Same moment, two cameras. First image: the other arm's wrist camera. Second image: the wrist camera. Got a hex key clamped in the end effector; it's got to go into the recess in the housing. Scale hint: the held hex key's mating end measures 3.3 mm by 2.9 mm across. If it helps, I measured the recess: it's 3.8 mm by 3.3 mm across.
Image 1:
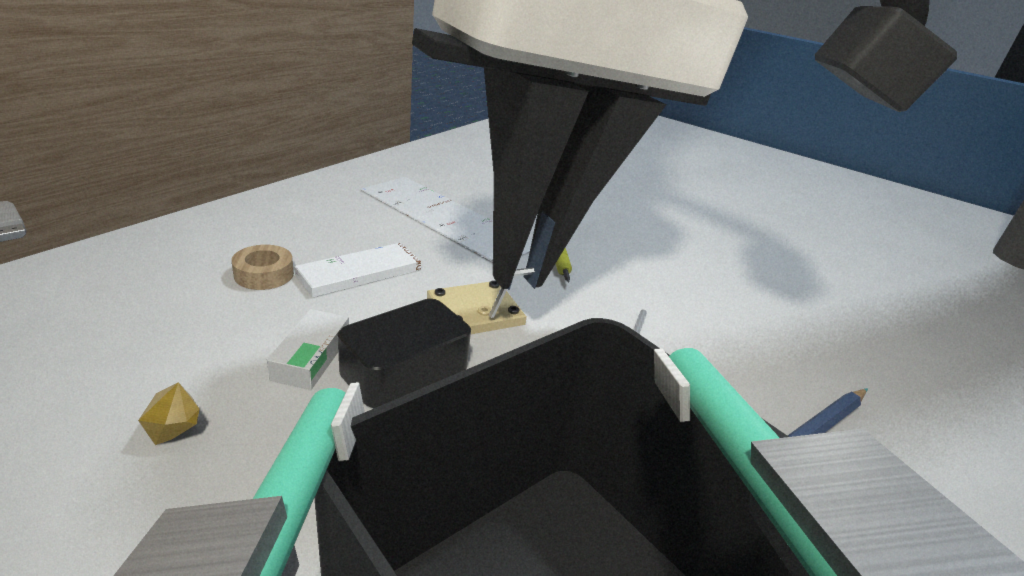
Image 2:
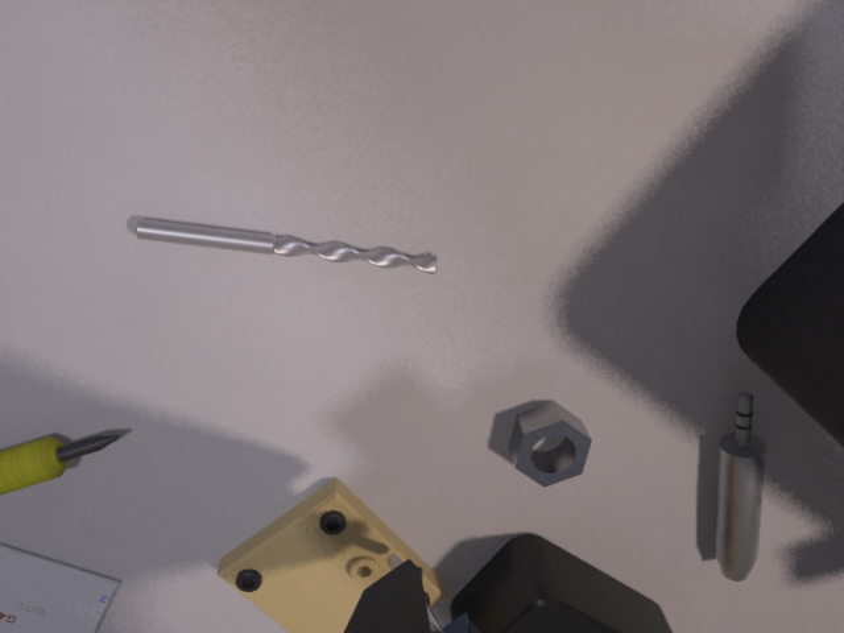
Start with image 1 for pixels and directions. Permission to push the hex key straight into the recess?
Not yet. Tilt the hex key's back end 11.2° to the left and 16.3° further from the camera, pivoting on its leading end. Move the hex key 3.9 mm to the left and 7.7 mm further from the camera. Then push it straight in.
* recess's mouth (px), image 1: [484, 309]
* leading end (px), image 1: [491, 315]
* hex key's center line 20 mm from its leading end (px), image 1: [502, 291]
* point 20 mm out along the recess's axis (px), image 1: [488, 277]
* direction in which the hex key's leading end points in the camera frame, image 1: [-0.30, 0.62, 0.73]
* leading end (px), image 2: [392, 559]
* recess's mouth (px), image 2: [364, 572]
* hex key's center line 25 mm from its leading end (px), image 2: [426, 616]
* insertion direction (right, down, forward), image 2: [-0.08, -0.41, 0.91]
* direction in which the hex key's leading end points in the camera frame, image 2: [-0.31, -0.16, 0.94]
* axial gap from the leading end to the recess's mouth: 1.8 mm
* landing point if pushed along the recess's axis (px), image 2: [392, 553]
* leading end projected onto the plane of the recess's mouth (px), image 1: [490, 318]
